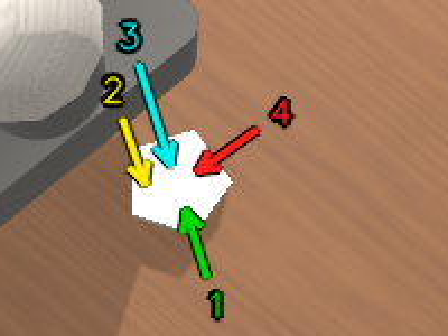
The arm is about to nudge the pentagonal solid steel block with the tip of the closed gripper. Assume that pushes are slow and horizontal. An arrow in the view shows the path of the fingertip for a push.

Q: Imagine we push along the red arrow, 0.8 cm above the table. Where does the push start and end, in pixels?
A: From (255, 130) to (198, 171)

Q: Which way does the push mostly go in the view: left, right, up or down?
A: left

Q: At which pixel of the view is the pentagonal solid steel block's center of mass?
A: (177, 184)

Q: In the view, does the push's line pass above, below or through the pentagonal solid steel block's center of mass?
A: Through it

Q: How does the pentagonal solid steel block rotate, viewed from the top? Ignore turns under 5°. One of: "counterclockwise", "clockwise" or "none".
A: none
